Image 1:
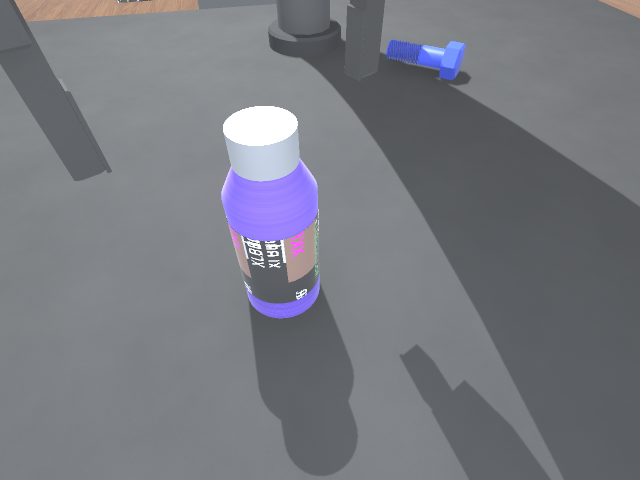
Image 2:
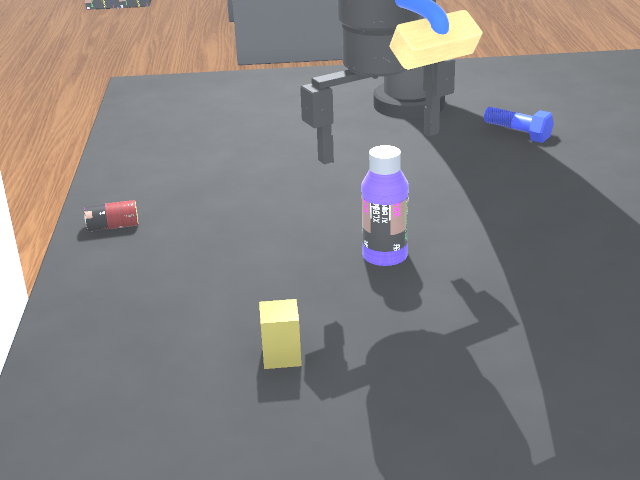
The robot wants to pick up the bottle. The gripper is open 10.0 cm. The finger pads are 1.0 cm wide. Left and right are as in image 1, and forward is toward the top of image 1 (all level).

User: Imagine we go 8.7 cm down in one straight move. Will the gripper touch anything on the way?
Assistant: Yes
